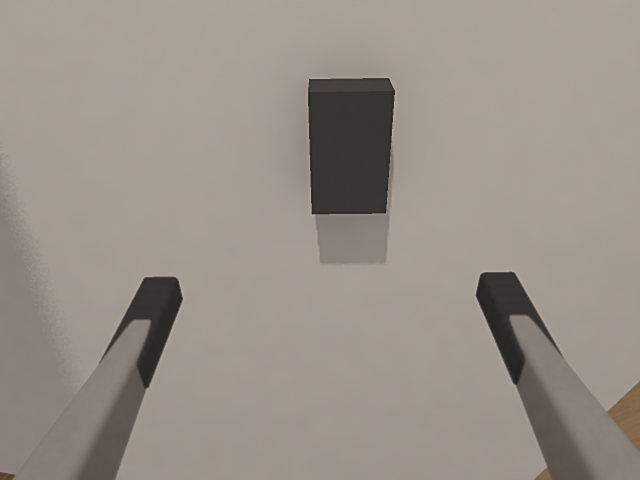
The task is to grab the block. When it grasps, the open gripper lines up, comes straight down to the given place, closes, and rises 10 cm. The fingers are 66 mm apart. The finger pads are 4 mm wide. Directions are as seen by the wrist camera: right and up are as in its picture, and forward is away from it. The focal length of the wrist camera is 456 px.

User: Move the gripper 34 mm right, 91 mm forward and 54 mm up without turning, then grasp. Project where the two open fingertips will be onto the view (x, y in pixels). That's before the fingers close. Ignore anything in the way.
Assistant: (325, 138) and (482, 135)

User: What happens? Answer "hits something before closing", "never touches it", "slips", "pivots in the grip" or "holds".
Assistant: hits something before closing

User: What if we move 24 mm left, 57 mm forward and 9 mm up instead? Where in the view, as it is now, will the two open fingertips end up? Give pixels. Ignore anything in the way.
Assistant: (161, 246) and (350, 243)

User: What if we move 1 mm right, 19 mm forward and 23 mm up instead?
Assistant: (204, 194) and (454, 190)
